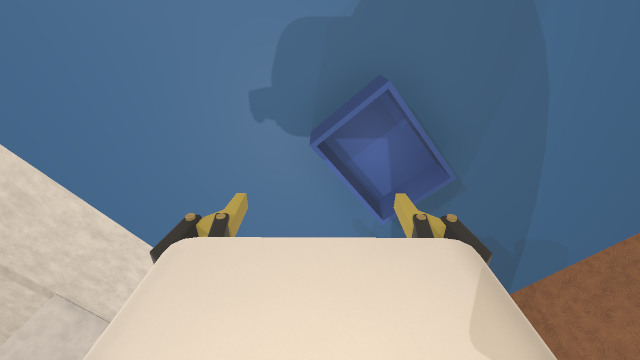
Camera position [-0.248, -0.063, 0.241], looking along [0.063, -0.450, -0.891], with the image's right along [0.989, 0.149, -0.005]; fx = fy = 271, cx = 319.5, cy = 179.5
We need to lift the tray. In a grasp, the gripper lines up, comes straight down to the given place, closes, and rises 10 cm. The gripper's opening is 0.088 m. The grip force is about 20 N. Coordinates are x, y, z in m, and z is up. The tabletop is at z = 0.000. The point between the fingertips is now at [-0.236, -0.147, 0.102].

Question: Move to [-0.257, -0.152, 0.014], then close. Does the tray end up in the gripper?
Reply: Yes.
